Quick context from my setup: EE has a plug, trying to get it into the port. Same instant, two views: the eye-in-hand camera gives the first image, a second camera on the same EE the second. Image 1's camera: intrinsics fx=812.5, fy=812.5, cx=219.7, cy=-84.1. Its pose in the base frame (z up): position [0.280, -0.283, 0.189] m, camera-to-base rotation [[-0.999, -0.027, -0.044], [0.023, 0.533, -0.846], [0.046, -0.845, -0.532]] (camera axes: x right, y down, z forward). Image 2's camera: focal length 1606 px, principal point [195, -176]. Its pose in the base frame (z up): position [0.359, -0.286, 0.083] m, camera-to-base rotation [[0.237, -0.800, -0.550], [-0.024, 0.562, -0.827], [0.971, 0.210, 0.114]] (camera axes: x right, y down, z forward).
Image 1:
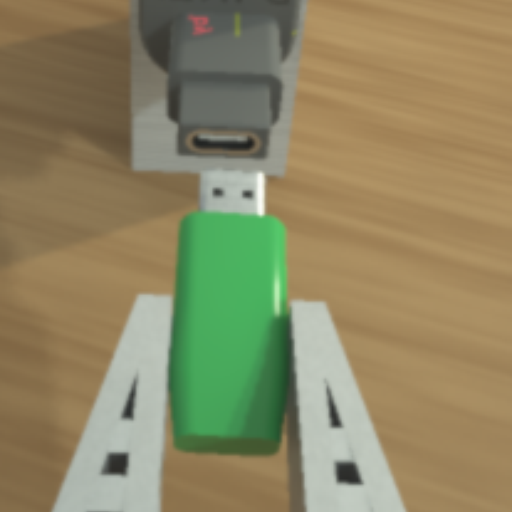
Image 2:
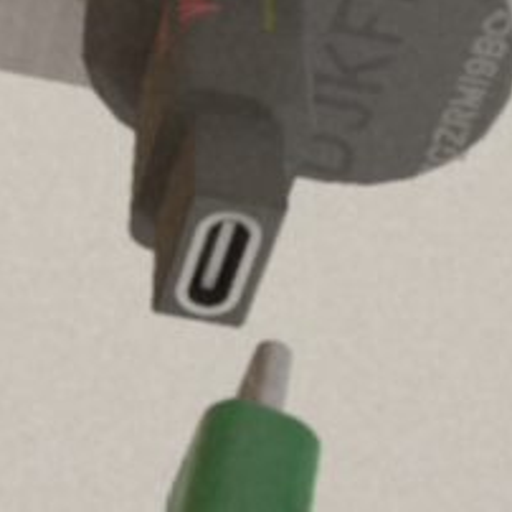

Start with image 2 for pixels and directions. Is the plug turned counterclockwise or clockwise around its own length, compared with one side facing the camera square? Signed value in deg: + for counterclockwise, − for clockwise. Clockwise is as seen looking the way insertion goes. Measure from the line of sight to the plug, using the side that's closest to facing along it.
-9

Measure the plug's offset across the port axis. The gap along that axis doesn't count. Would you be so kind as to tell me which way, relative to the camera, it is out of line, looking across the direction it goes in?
Away from the camera

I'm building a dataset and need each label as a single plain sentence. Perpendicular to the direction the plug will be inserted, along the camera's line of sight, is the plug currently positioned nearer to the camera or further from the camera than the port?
It is positioned further from the camera.

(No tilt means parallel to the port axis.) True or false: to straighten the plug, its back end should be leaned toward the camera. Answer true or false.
false

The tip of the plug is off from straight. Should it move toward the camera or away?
toward

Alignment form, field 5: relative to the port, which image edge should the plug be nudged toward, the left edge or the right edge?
Left edge

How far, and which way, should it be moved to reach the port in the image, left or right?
2.8 mm left

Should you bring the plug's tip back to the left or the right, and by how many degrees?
The left, 10°

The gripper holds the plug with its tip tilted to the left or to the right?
The tip is tilted to the right.
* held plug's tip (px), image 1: [232, 174]
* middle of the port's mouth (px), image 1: [223, 142]
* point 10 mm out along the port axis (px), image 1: [222, 202]
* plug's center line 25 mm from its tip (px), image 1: [227, 392]
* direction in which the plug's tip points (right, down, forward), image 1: [0.03, -0.68, 0.73]
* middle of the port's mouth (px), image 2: [218, 264]
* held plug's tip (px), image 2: [261, 379]
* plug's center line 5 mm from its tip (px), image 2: [249, 441]
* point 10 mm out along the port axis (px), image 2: [217, 383]
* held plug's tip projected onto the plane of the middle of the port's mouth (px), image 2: [259, 283]
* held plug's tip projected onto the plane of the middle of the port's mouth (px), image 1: [232, 125]

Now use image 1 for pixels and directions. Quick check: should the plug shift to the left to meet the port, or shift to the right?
It should shift to the left.

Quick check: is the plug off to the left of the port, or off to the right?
It's off to the right.
